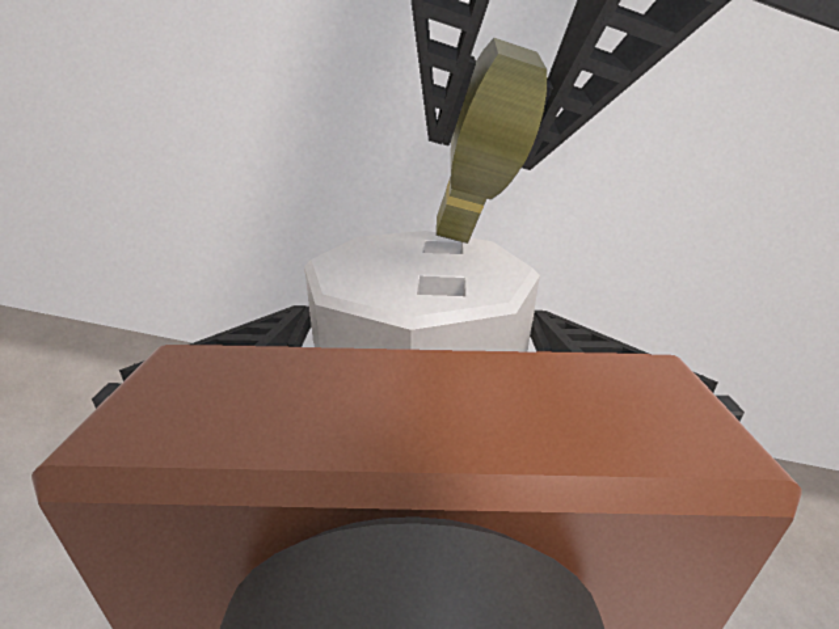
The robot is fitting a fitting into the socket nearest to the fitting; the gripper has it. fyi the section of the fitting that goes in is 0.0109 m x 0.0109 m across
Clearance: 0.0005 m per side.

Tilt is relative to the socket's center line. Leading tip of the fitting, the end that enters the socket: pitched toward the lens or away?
Away
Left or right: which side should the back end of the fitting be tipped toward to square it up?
Left
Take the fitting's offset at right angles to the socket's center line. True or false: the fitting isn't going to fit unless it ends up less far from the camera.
True
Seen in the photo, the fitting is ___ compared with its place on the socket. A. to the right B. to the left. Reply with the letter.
A
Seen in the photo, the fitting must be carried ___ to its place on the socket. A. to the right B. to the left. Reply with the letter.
B
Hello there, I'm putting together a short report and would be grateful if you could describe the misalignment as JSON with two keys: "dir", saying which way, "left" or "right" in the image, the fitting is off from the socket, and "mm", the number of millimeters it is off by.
{"dir": "right", "mm": 2.5}
